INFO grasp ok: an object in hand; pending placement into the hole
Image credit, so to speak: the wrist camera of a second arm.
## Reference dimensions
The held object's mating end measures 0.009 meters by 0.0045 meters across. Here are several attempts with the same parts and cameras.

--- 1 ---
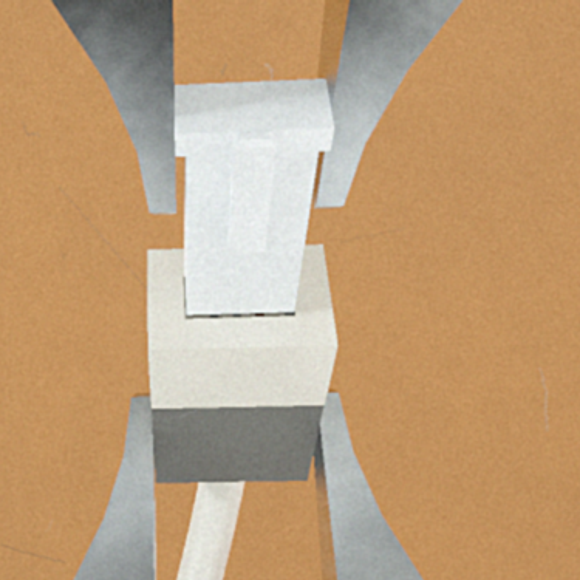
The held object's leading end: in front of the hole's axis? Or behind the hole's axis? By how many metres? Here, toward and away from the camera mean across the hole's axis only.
0.0000 m
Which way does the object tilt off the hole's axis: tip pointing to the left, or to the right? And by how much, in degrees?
0 deg
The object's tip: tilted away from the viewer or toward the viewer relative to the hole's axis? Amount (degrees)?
0 deg
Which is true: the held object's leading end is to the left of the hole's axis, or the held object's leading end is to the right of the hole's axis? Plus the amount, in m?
0.0000 m
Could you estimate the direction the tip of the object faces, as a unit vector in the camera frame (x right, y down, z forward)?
[0.07, 0.57, 0.82]
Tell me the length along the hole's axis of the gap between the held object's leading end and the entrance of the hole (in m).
0.0002

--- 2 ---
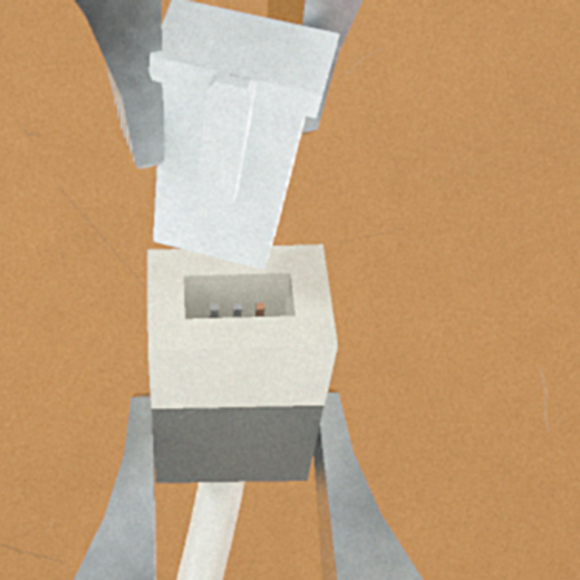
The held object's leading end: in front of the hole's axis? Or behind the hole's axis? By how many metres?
0.0001 m behind
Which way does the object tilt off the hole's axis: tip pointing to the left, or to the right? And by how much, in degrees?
4 deg left
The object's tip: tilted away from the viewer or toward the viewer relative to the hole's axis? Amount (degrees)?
8 deg away
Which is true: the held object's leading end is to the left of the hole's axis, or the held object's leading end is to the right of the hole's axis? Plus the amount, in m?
0.0021 m left
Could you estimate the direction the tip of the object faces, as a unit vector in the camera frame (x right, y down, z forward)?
[0.01, 0.43, 0.90]
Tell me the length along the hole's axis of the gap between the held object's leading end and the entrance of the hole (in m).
0.0075

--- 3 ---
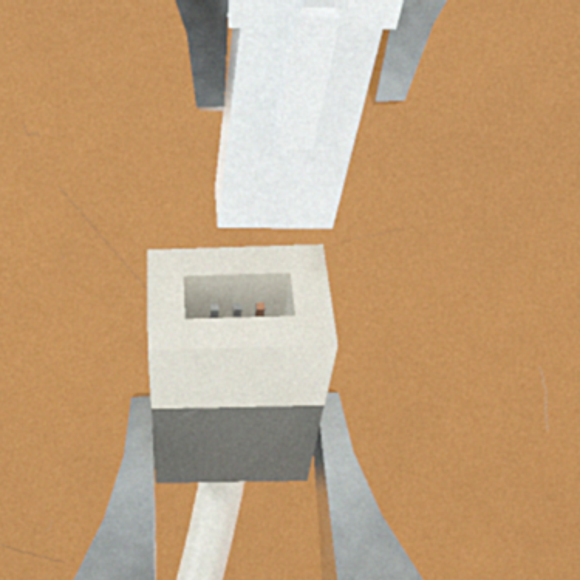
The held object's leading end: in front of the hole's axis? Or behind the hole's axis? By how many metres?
0.0029 m behind
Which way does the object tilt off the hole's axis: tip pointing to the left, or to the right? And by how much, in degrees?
3 deg left
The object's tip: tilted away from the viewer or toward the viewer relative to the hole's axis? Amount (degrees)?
2 deg toward
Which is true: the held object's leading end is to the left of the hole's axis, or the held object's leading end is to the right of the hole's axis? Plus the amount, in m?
0.0022 m right
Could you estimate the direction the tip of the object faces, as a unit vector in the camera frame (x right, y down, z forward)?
[0.01, 0.59, 0.81]
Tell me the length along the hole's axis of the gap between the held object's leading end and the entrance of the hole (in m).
0.0076

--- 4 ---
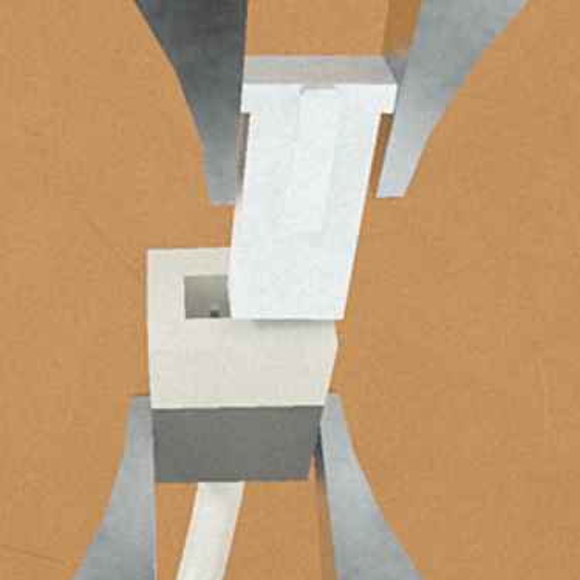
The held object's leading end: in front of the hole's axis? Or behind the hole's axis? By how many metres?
0.0013 m in front
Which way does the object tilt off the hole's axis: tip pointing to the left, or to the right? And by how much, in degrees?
1 deg left
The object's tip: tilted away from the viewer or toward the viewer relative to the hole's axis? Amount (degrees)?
16 deg toward
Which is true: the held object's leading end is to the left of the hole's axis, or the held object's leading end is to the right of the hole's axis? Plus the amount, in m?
0.0038 m right
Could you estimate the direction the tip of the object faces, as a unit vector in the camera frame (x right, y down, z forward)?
[0.01, 0.76, 0.64]
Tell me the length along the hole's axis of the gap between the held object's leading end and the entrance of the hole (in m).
0.0009

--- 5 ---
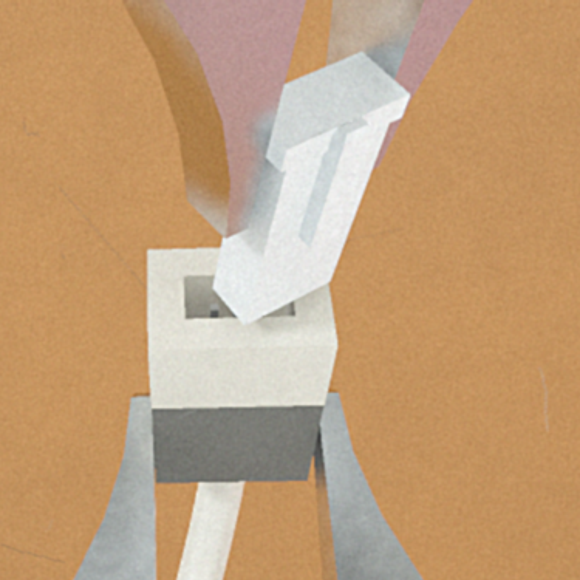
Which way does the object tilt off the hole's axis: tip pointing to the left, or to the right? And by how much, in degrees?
6 deg left
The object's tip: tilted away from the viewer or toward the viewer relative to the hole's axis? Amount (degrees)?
1 deg away
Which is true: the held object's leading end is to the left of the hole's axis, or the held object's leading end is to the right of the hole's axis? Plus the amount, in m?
0.0027 m right
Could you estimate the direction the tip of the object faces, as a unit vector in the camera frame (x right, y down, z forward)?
[-0.04, 0.54, 0.84]
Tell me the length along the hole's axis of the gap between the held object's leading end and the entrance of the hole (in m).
0.0012
